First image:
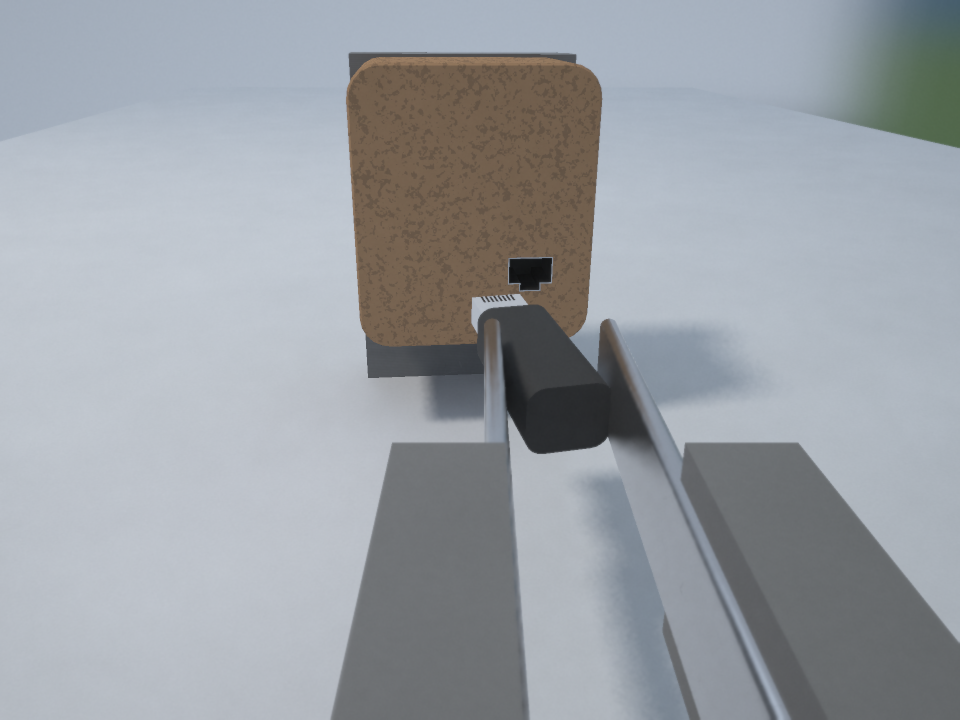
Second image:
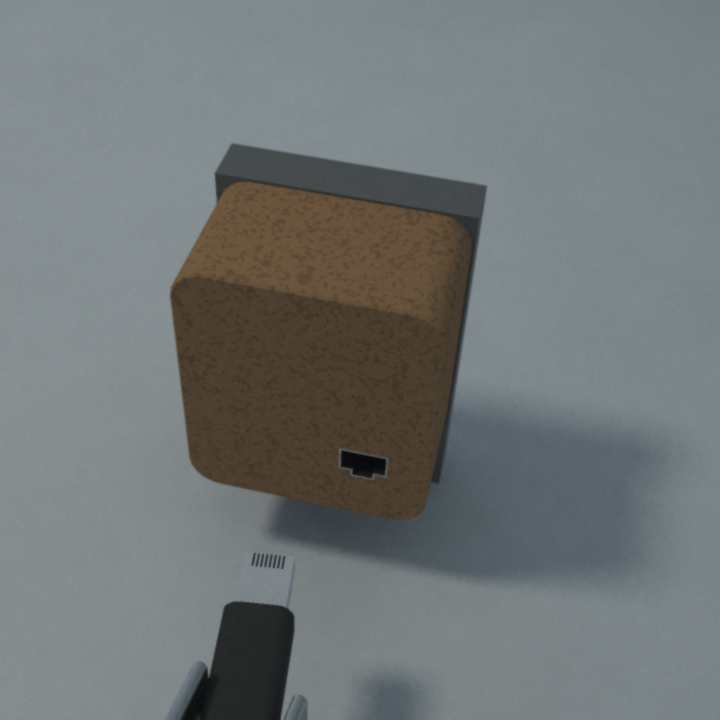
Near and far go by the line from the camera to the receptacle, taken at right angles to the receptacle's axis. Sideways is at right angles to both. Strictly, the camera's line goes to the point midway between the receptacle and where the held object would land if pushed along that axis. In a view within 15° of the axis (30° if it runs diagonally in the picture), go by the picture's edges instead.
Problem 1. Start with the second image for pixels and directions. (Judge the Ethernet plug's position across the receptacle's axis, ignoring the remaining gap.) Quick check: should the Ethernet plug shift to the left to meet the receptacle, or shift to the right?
It should shift to the right.
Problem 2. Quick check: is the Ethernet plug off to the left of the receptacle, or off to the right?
It's off to the left.
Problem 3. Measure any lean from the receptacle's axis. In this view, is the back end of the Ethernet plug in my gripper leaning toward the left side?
No
